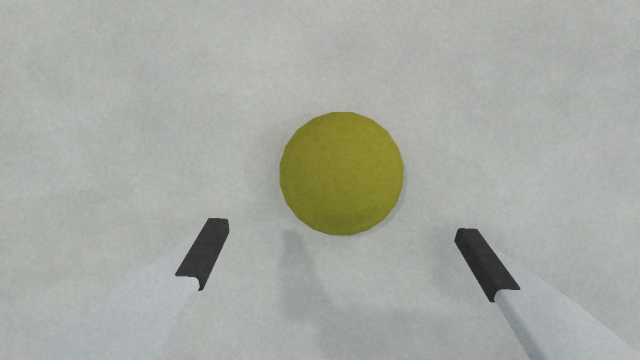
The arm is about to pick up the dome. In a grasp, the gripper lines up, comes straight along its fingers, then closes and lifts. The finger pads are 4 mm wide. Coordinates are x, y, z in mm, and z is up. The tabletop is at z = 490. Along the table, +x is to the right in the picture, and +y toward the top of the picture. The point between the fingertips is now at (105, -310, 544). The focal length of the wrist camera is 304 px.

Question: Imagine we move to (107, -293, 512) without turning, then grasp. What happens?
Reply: It slips out of the fingers as they lift.

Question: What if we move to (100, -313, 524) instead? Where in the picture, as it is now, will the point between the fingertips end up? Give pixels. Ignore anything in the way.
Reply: (327, 223)
